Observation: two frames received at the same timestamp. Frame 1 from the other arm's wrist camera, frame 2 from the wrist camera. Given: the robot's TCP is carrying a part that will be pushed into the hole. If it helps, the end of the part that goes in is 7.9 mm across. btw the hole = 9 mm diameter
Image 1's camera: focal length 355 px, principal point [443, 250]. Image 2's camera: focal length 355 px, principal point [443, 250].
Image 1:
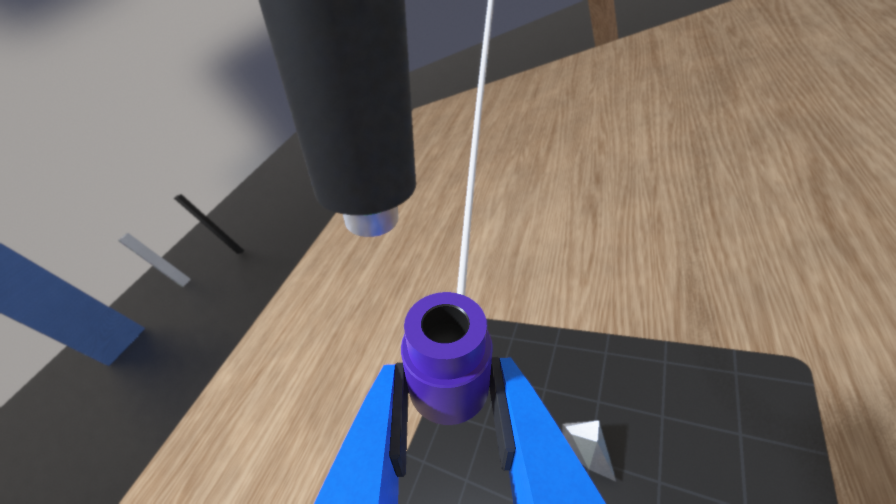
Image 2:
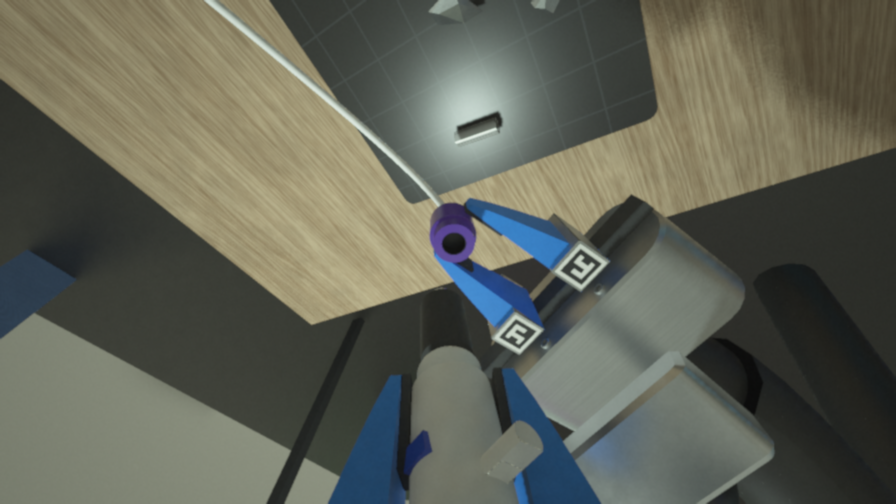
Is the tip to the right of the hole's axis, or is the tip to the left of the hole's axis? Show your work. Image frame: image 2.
Tip at [441, 297], hole at [454, 243]
Gap along the axis ≈ 25.5 mm
Pushed straight in, it lands at [439, 263]
Its miss has a component of 15.7 px to the left
Scale that way ≈ 2.54 px/mm
Offset = 15.7 / 2.54 = 6.2 mm
Final answer: Left
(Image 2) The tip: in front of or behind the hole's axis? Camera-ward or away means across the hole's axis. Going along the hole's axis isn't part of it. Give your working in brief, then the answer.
Image 2: tip at [441, 297], hole at [454, 243]
Image 1: tip at [372, 221], hole at [445, 322]
Let g be the gap along the axis, d the offset away from image 2's camera, and s the offset to the right in image 2
s ≈ -6.2 mm
In image 2 it looks 17.1 mm out along the axis: 0.4 g + 0.91 d + 0.05 s = 17.1
In image 1 it looks 15.5 mm out along the axis: 0.61 g - 0.5 d - 0.62 s = 15.5
Solving: g = 25.6 mm, d = 7.9 mm
Final answer: Behind
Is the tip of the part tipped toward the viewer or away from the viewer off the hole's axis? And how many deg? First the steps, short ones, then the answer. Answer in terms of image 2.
If it were straight, the part would be seen about 32° from end-on
It's seen about 31° from end-on
Its back end leans 32 - 31 = 1° toward the viewer, so its tip points away from the viewer
Final answer: Away, 1°
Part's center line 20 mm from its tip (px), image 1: [347, 78]
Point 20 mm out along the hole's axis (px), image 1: [440, 244]
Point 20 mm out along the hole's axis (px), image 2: [457, 267]
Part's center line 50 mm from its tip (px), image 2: [454, 425]
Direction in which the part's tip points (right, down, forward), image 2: [-0.06, -0.40, 0.91]
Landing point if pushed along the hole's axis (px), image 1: [394, 326]
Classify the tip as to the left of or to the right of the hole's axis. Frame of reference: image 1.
Left
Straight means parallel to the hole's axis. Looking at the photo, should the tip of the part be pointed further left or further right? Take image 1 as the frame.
It should be pointed further right.
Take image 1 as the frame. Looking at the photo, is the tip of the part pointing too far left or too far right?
It's pointing too far left.
